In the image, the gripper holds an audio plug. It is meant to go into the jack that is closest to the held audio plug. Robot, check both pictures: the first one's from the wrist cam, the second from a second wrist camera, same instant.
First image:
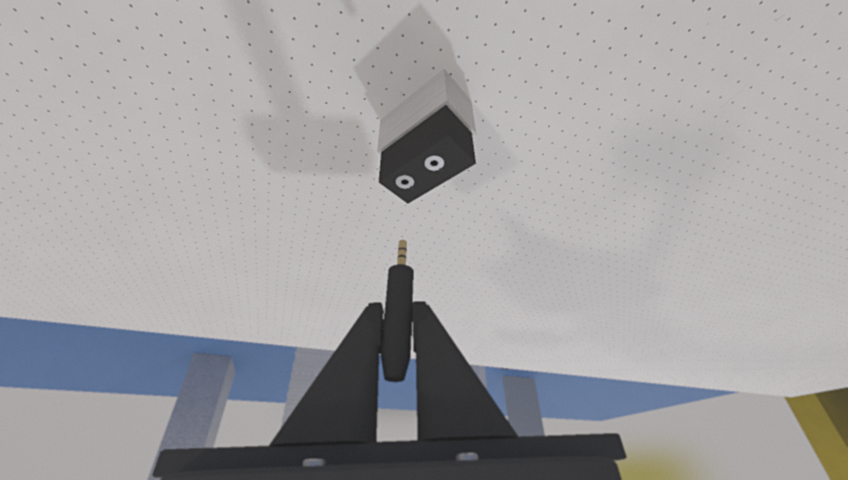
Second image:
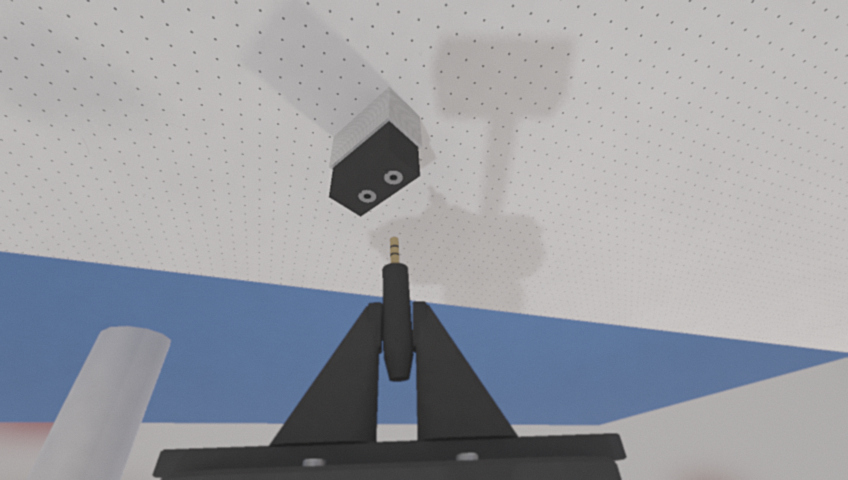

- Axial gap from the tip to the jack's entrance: 33 mm
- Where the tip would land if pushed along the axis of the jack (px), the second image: (393, 179)
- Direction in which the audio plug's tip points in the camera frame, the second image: [-0.08, -0.82, 0.57]
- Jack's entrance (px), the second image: (393, 177)
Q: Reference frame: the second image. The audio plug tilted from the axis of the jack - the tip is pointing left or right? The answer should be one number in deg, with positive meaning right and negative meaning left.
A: -1.4
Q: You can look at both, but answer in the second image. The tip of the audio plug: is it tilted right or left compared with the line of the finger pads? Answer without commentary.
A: Left
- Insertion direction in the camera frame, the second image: [-0.06, -0.80, 0.60]
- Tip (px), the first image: (402, 241)
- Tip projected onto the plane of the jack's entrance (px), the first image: (404, 180)
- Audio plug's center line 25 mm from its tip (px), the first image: (399, 297)
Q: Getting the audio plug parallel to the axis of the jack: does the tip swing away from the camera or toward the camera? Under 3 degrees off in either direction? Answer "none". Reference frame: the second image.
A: none
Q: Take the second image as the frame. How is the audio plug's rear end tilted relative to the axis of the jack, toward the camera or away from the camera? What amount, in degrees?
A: Away, 2.1 degrees
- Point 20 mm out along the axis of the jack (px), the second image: (393, 211)
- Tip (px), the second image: (394, 238)
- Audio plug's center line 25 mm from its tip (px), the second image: (396, 296)
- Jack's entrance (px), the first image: (404, 182)
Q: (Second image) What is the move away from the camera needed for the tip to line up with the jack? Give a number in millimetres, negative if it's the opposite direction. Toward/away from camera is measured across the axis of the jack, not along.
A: -1
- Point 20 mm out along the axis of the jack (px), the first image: (403, 216)
